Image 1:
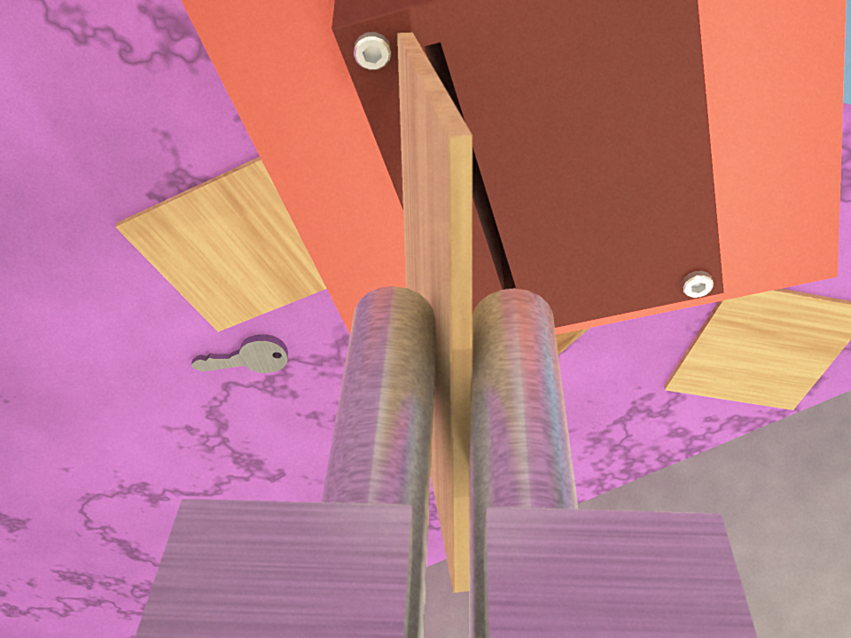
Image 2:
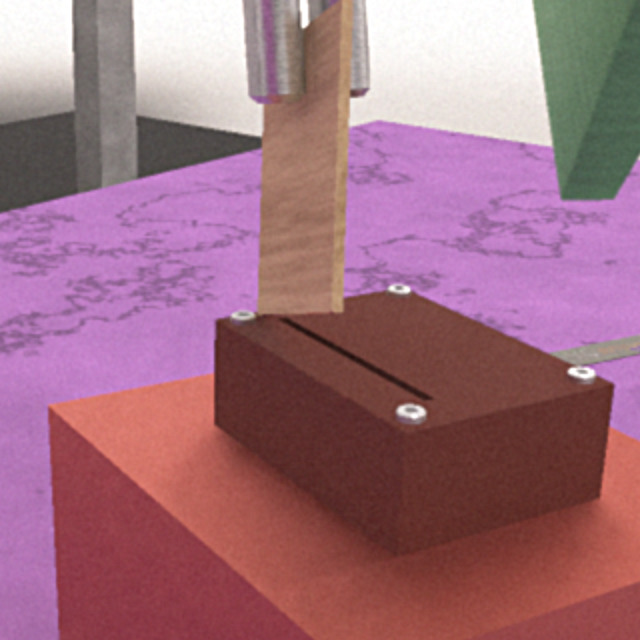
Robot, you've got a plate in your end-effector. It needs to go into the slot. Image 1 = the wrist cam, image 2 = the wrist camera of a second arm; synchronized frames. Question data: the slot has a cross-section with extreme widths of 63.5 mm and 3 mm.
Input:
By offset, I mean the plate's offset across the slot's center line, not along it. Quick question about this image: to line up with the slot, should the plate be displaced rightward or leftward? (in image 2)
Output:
It should be displaced rightward.
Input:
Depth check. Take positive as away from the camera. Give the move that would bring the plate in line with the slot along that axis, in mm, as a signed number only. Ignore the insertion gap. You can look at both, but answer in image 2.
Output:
+1.1
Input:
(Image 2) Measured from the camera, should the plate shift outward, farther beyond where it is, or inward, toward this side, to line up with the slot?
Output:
Outward
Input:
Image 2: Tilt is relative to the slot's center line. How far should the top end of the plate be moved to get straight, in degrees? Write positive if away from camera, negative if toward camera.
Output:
-20°
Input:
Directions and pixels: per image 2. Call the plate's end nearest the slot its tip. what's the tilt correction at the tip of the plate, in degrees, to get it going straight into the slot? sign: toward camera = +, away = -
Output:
-20°
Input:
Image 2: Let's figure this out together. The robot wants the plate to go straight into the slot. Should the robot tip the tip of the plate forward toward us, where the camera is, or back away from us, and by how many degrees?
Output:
Back away from us, 20 degrees.
